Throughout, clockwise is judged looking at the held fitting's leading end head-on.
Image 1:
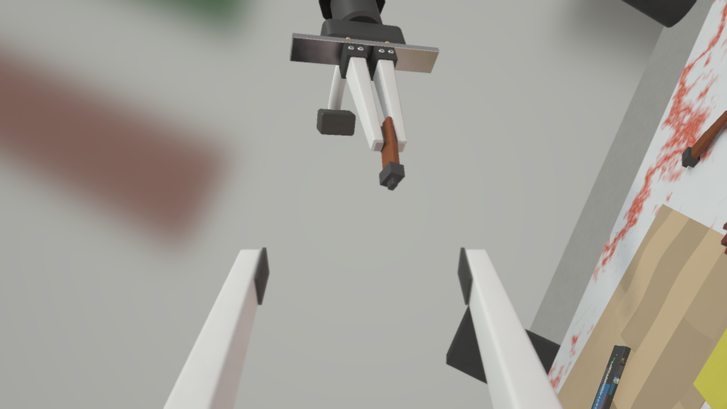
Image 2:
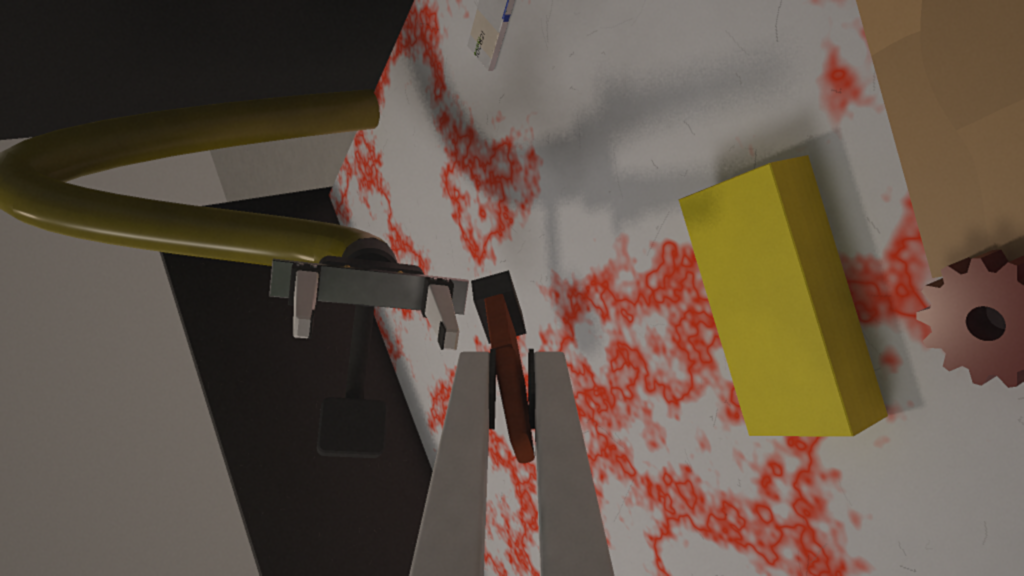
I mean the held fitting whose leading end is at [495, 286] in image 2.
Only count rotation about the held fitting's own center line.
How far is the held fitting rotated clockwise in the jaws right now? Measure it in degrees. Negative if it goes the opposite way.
14.4
